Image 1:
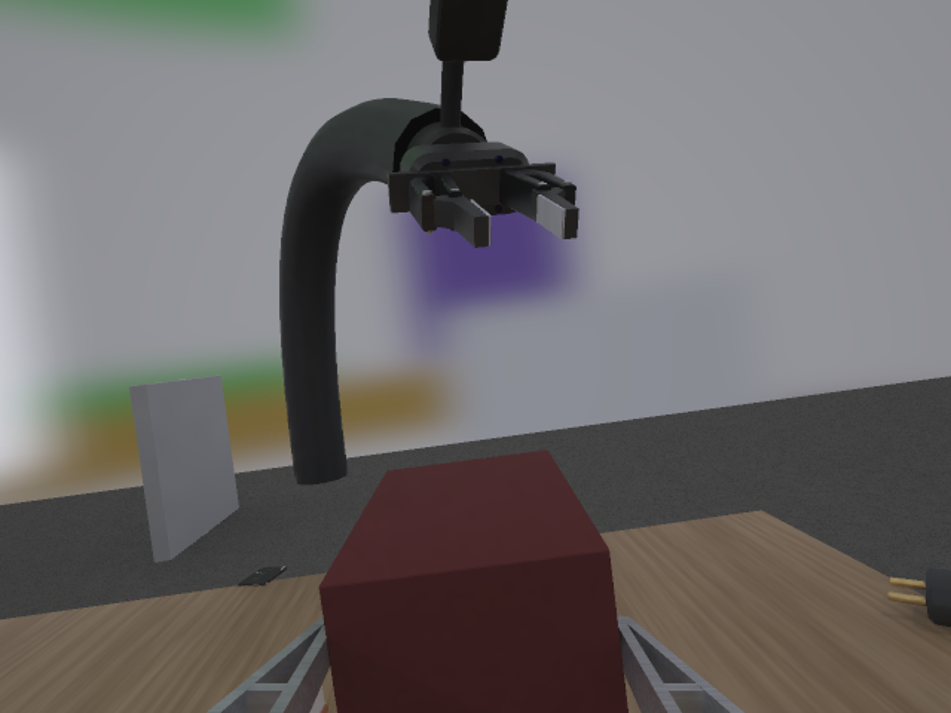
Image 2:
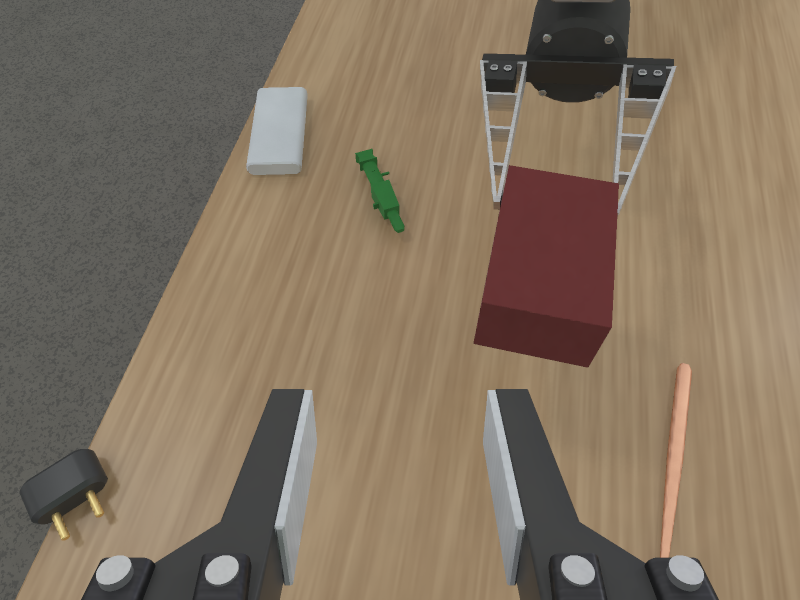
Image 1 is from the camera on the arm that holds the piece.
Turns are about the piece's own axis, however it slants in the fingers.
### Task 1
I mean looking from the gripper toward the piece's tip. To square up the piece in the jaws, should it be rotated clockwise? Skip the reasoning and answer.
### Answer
yes

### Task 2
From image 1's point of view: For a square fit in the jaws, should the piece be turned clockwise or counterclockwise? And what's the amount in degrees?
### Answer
7 degrees clockwise

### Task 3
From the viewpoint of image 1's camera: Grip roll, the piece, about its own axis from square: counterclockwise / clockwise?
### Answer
counterclockwise

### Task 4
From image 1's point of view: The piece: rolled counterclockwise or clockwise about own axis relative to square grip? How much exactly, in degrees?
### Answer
7 degrees counterclockwise
